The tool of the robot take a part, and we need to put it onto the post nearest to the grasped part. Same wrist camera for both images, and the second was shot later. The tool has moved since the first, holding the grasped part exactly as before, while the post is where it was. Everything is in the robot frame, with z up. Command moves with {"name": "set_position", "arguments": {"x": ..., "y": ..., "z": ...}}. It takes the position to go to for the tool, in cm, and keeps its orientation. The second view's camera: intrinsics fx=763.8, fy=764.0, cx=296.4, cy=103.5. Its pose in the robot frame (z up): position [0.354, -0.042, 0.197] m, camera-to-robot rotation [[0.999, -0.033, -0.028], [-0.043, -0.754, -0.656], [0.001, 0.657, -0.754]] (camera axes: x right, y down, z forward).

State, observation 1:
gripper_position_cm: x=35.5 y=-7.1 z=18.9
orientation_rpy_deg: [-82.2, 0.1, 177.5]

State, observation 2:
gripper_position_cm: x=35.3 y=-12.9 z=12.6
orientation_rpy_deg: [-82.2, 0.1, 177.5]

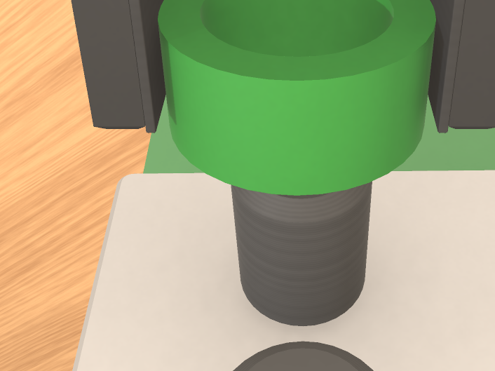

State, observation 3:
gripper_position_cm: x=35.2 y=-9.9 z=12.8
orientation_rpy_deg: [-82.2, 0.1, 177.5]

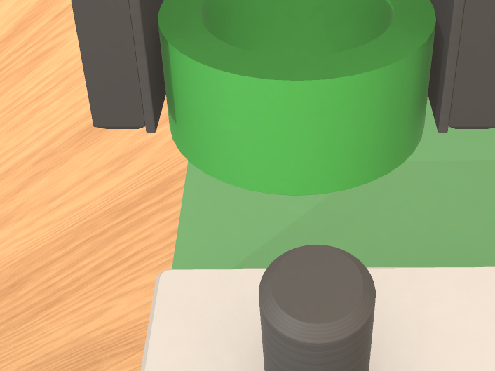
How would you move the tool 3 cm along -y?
{"name": "set_position", "arguments": {"x": 35.2, "y": -12.9, "z": 12.8}}

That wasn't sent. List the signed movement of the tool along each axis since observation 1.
x=-0.3 y=-2.8 z=-6.1

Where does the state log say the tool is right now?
x=35.2 y=-9.9 z=12.8

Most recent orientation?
[-82.2, 0.1, 177.5]
